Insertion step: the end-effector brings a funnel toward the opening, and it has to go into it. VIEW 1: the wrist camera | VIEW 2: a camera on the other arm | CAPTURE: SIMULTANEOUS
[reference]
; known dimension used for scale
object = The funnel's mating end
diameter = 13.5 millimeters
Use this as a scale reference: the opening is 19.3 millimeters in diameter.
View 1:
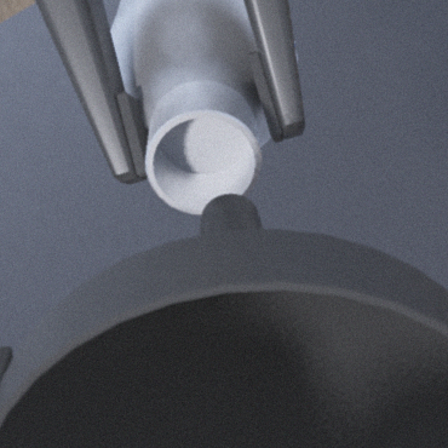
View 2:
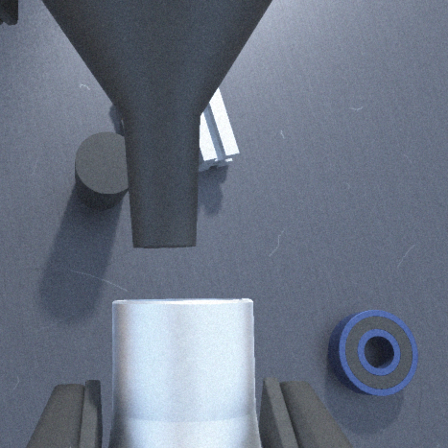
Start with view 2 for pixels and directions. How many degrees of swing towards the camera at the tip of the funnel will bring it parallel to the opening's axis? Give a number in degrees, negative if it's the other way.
1
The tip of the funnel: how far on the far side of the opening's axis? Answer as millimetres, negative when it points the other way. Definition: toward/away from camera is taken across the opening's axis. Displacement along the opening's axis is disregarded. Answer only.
7.8
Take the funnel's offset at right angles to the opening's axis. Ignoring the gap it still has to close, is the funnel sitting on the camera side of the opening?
No
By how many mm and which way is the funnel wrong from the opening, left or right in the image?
2.8 mm left
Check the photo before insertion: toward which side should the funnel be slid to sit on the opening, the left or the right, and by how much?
The right, 2.8 mm
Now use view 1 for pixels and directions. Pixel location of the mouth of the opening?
(203, 164)
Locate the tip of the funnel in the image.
(230, 219)
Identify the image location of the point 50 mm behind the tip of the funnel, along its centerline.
(248, 408)
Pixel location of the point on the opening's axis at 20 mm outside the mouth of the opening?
(205, 216)
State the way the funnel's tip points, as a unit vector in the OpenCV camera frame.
[-0.02, -0.38, 0.92]
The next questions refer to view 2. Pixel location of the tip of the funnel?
(164, 246)
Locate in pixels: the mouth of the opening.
(182, 299)
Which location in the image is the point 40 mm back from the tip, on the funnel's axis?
(159, 17)
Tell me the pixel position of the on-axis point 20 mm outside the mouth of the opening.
(180, 174)
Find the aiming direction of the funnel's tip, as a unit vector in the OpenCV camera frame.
[0.02, 1.00, -0.05]
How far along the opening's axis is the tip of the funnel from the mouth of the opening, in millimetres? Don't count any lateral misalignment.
9.0 mm
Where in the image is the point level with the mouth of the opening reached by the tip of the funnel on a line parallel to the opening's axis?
(165, 299)
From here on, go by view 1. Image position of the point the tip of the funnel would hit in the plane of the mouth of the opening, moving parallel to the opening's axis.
(228, 197)
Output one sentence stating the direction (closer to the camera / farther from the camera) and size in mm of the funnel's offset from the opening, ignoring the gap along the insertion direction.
The funnel is 7.1 mm farther from the camera.
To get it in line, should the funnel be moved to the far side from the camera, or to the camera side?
To the camera side, 7.1 mm.
